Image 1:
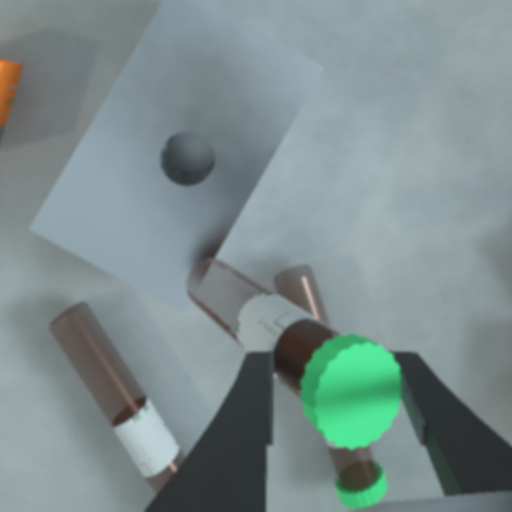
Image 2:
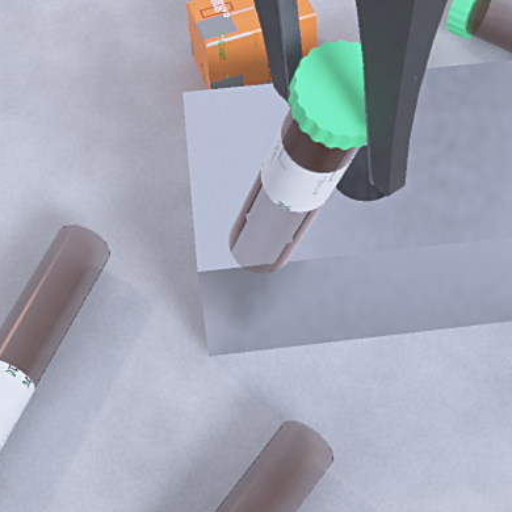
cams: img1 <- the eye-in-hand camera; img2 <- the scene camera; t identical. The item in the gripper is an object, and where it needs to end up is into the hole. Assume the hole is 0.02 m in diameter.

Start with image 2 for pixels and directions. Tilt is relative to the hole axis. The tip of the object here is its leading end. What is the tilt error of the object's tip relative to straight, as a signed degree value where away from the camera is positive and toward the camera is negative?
+15°
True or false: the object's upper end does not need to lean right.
true
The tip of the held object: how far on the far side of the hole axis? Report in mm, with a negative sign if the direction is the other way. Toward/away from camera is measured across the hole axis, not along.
-31
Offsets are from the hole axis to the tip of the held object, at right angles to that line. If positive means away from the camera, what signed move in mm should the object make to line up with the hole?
+31 mm
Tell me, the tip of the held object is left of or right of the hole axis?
left
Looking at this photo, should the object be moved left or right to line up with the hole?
It should be moved right.
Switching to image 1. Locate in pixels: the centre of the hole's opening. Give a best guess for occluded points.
(187, 158)
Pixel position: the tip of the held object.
(209, 282)
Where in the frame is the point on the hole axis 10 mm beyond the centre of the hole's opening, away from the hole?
(185, 161)
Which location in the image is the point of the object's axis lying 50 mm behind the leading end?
(266, 325)
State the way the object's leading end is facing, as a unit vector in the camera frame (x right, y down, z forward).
[-0.41, 0.03, 0.91]
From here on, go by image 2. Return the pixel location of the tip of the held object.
(260, 243)
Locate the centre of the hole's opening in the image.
(365, 172)
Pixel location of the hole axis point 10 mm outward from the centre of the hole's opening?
(366, 151)
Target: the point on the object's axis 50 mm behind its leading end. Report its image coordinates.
(298, 175)
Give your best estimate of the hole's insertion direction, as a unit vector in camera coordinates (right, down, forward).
[-0.01, 0.63, 0.77]
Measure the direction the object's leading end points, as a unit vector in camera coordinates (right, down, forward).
[-0.23, 0.40, 0.88]
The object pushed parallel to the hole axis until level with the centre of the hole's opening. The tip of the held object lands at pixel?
(262, 268)
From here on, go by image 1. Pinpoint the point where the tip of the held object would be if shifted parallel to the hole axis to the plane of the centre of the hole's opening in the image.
(209, 273)
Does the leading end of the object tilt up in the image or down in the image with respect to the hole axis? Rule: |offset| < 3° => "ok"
ok
